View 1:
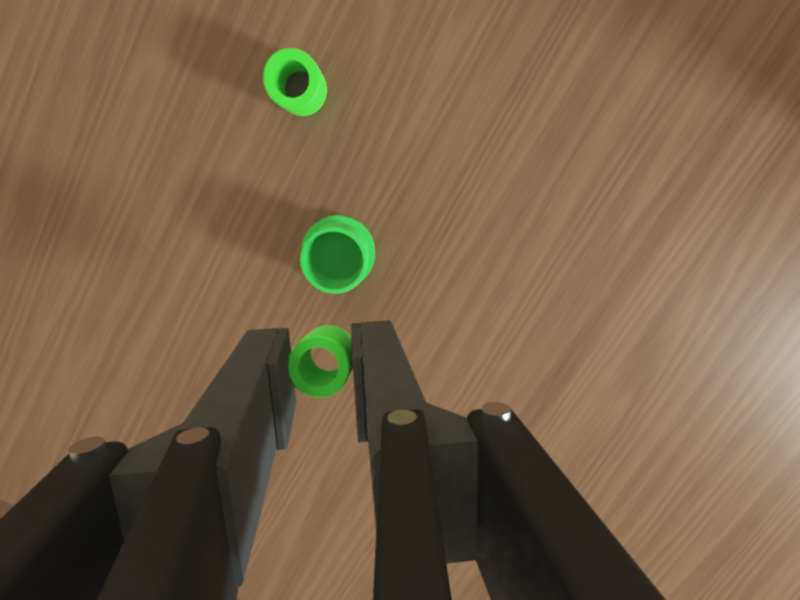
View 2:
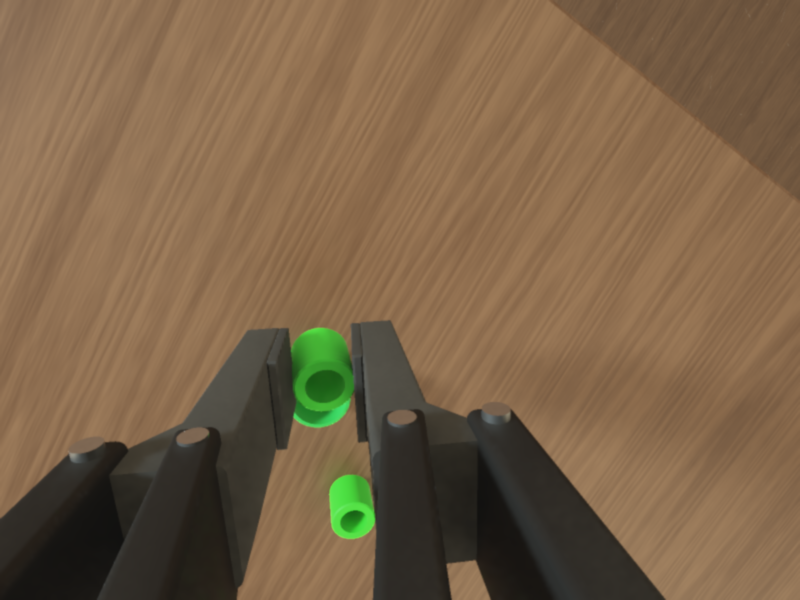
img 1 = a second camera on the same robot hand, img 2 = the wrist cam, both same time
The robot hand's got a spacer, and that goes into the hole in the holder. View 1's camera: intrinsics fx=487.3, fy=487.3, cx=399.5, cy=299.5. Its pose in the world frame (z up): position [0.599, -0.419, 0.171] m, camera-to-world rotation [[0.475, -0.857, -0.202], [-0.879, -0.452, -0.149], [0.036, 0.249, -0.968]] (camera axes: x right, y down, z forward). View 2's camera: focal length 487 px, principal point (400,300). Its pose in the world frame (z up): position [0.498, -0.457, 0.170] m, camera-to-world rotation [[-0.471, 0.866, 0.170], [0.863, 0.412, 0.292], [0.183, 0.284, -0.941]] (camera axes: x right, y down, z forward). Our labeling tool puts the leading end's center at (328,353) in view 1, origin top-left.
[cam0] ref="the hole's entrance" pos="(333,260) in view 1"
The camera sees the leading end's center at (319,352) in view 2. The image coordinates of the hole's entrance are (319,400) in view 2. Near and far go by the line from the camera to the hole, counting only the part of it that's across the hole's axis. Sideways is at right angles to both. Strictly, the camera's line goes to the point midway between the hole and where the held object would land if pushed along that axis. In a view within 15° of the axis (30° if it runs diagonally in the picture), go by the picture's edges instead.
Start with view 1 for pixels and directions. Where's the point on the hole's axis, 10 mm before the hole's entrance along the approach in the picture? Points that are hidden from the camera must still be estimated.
(330,266)

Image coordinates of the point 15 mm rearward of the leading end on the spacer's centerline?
(319,365)

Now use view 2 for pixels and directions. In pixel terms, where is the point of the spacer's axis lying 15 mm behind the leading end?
(324,382)

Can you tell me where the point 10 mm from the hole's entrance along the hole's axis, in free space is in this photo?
(320,415)

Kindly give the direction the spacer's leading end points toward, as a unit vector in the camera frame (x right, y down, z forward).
[-0.23, -0.42, 0.88]

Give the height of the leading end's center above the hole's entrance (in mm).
16.9 mm

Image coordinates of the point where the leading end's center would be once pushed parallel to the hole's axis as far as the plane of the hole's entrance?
(318,332)

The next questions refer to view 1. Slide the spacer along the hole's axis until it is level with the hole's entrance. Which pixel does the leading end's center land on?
(334,334)

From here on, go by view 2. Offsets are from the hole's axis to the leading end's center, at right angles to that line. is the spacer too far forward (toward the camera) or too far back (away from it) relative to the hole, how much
too far forward, 24.3 mm

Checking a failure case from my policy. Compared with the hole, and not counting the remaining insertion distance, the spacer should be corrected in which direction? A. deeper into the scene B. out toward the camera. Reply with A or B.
A

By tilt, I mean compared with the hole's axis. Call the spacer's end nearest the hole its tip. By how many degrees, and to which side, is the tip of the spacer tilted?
2.8° to the left

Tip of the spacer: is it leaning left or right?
Left.

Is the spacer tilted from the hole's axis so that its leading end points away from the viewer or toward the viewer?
Toward

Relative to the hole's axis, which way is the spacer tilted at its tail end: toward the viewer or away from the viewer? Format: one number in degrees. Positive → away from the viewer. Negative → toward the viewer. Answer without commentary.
+8.5

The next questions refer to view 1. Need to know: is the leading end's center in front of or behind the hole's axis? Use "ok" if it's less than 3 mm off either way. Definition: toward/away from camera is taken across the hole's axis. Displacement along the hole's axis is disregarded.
Behind

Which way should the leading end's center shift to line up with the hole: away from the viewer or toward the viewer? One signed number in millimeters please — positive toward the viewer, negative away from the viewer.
+22.8
